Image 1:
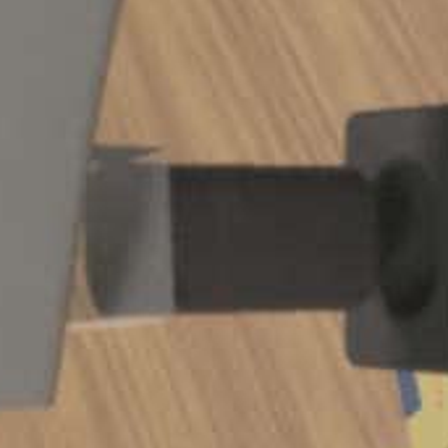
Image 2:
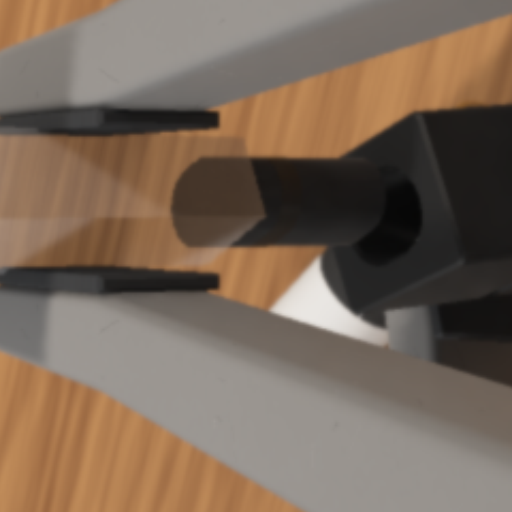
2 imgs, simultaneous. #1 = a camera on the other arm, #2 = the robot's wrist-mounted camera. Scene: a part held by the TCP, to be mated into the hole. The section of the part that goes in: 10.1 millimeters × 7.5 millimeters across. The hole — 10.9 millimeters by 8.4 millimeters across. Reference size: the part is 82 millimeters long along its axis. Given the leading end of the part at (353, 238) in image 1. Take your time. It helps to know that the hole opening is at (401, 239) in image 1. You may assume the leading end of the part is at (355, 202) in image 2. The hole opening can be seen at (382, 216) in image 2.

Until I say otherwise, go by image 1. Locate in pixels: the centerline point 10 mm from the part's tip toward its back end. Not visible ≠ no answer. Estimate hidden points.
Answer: (219, 238)
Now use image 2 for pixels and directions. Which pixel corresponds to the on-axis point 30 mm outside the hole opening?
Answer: (125, 244)
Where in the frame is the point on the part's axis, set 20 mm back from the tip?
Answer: (181, 202)
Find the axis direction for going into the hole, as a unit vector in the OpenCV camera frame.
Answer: [0.90, -0.09, 0.43]
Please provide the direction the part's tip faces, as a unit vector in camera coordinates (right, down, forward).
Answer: [0.92, 0.00, 0.40]
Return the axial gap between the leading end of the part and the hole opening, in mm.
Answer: 3
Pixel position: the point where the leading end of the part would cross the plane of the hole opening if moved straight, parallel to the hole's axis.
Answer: (378, 199)
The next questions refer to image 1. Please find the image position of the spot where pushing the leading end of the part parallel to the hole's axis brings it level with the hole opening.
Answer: (388, 238)
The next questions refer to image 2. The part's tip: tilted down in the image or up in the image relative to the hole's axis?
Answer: down
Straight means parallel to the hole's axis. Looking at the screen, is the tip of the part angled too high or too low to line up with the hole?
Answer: Too low
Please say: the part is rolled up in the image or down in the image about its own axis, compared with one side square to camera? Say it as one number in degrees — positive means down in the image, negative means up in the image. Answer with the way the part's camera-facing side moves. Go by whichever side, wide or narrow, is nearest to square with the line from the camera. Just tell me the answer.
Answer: -26
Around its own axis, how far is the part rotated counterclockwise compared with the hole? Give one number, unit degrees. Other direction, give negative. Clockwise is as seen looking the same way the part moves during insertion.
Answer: +6
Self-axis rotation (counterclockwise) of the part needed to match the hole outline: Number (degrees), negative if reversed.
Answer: -6
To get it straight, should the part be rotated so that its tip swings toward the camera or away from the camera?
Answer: Away from the camera
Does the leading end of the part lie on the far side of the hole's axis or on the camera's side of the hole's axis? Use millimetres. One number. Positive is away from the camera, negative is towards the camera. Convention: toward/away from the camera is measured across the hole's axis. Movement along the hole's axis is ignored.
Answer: 0
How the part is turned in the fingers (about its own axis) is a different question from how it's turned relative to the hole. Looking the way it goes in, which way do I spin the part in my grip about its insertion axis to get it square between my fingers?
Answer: Clockwise
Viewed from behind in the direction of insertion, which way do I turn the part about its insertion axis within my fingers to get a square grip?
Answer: Clockwise
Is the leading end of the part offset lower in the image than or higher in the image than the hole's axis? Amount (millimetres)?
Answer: 2 mm higher
